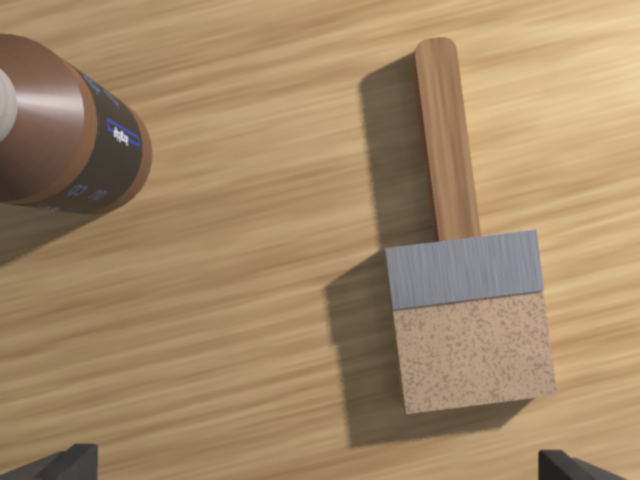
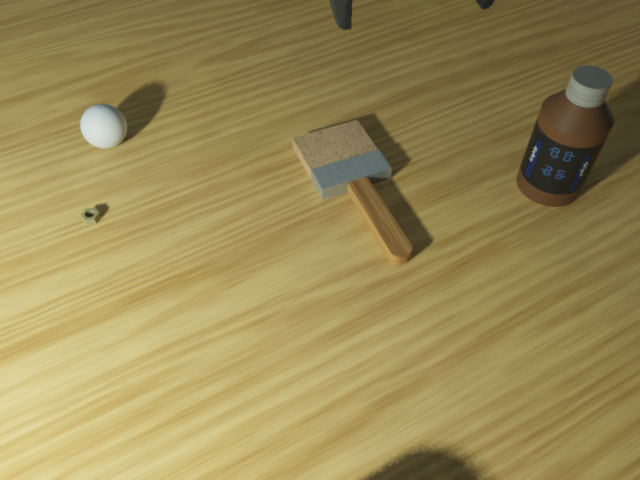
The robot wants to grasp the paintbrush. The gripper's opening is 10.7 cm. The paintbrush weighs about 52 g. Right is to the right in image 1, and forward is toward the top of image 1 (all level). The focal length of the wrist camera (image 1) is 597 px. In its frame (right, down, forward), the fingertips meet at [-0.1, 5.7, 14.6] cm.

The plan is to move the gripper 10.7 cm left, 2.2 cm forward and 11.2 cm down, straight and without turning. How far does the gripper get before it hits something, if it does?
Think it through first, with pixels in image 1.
Path of the gripper's tip: [317, 472] to [71, 322]
Height above the table: 12.1 cm to 0.9 cm
Nothing is in the way.
Answer: All the way

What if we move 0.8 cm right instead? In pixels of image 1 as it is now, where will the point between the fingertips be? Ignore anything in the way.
[349, 472]

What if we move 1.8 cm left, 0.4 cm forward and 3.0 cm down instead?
[257, 420]

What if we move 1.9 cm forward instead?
[317, 395]

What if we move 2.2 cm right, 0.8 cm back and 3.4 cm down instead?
[390, 457]

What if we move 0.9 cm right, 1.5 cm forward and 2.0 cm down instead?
[348, 389]

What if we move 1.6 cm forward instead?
[317, 408]

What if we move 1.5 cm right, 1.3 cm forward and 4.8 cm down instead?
[366, 376]
